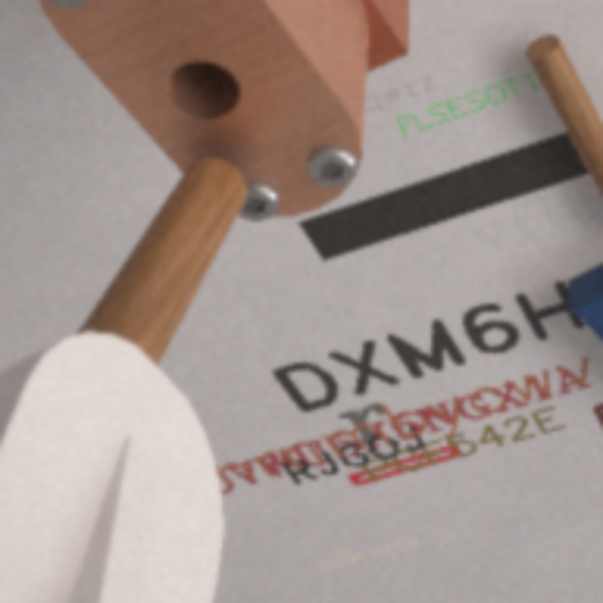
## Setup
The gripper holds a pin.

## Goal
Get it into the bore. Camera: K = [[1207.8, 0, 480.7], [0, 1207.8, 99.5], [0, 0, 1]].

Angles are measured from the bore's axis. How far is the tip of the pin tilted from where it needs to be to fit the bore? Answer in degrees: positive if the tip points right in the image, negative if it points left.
+9.7°
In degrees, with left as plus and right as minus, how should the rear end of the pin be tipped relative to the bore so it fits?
-9.7°
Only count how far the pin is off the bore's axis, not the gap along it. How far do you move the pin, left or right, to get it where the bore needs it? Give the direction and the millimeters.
3.3 mm left
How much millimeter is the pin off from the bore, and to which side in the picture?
3.3 mm to the right
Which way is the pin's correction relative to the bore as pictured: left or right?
Left
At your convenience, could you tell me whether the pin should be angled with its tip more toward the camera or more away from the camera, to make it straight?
Toward
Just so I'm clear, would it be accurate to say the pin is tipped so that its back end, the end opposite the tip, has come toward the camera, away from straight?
Yes
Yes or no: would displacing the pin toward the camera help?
Yes
